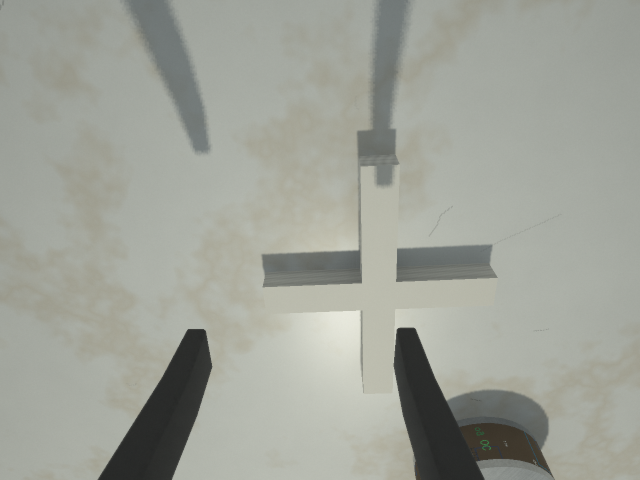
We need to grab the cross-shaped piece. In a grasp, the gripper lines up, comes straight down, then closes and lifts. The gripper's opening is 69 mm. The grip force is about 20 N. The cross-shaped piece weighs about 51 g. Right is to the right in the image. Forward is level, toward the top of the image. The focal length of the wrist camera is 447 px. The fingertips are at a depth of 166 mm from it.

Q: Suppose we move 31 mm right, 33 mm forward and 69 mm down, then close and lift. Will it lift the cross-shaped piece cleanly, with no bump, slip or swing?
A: Yes
